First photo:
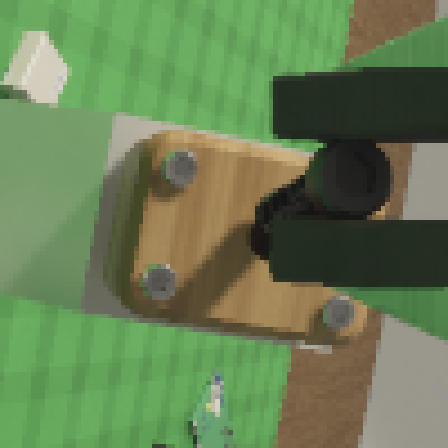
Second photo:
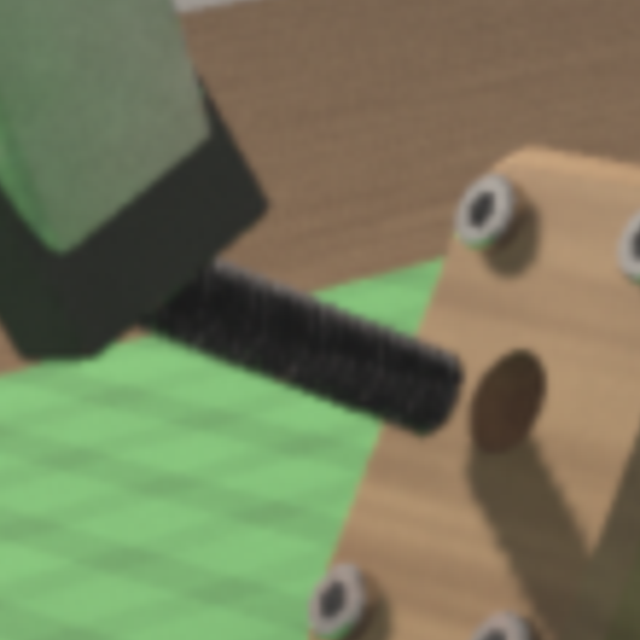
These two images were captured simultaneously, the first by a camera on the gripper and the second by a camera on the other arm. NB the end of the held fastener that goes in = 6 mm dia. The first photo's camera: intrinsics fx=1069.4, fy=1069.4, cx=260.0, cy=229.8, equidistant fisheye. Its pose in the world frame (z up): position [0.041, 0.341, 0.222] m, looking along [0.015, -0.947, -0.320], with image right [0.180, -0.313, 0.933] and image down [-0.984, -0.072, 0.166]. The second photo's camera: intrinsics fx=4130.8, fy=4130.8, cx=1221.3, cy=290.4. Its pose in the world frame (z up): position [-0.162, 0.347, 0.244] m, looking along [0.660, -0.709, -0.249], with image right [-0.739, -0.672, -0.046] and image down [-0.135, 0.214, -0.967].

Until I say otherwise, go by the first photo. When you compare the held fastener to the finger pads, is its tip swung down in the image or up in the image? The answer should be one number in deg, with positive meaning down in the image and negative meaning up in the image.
8
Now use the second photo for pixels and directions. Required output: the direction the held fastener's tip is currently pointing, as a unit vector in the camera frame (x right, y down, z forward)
[0.69, 0.33, 0.65]
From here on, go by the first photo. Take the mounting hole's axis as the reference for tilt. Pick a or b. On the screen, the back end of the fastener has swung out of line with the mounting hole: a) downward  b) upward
b
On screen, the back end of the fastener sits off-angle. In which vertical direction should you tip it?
Down
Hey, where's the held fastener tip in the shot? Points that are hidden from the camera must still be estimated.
x=274, y=214
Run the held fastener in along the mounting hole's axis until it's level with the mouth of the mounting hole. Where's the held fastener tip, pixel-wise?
x=270, y=213
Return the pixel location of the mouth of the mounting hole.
x=272, y=238
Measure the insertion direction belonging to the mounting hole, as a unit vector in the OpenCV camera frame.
[-0.24, -0.03, 0.97]
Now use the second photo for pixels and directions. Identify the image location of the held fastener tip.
x=438, y=395
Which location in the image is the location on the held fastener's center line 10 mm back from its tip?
x=306, y=344
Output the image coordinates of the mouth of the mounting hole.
x=507, y=401
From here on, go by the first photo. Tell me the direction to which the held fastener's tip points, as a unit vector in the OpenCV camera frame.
[-0.23, 0.10, 0.97]
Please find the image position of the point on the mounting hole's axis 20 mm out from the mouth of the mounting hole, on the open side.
x=311, y=244
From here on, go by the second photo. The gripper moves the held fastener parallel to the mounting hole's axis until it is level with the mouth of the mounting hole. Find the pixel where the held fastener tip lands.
x=468, y=408
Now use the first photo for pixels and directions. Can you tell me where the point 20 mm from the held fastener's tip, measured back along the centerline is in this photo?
x=314, y=195
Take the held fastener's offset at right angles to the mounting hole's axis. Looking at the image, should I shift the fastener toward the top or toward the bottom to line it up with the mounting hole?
Shift it toward the bottom of the image.
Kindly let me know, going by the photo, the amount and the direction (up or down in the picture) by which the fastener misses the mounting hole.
Up, 3.5 mm
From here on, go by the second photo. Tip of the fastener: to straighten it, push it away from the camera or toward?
Away
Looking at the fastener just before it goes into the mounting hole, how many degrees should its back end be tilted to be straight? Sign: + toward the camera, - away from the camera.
+7°
